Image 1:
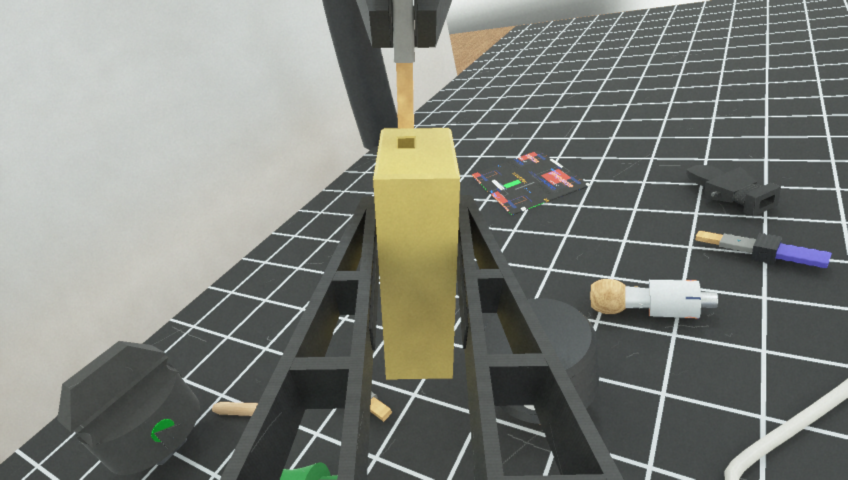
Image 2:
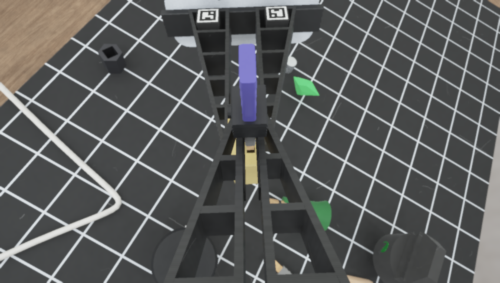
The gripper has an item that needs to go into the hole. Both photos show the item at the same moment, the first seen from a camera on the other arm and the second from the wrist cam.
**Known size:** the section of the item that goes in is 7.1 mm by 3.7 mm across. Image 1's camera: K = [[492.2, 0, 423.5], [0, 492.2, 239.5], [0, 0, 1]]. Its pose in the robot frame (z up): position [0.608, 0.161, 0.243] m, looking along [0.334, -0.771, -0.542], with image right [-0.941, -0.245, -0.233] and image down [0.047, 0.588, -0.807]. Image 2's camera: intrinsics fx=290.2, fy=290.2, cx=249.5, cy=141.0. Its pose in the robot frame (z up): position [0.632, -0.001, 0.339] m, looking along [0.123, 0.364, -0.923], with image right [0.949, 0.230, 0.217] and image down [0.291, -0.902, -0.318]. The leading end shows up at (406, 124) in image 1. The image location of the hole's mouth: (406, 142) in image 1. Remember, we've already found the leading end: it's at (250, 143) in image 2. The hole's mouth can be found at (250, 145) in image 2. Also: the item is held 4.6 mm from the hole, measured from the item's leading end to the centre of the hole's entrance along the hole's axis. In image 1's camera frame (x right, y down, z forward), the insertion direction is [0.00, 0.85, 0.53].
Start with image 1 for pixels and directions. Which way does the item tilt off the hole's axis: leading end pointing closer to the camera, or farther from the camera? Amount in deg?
0°
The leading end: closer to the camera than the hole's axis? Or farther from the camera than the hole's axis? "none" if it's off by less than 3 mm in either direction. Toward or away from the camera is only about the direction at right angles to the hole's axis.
none
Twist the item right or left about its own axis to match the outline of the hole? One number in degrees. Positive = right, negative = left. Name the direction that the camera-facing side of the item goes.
0
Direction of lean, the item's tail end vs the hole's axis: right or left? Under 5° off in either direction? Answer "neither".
neither
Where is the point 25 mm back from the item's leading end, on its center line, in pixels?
(403, 11)
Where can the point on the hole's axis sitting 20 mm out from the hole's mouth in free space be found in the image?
(403, 58)
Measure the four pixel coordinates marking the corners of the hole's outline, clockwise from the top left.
(397, 136), (414, 136), (414, 147), (396, 147)
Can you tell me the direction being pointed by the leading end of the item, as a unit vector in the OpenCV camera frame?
[0.00, 0.85, 0.53]
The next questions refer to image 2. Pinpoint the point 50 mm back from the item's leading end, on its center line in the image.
(248, 102)
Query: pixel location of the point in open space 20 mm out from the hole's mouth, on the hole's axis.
(250, 133)
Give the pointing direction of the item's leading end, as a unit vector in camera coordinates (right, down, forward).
[0.01, 0.29, 0.96]
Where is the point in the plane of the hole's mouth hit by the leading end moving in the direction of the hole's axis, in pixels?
(250, 145)
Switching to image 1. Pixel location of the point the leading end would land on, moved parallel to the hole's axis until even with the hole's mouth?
(406, 142)
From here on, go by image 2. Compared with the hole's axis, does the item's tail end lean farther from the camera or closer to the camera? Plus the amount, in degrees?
0°
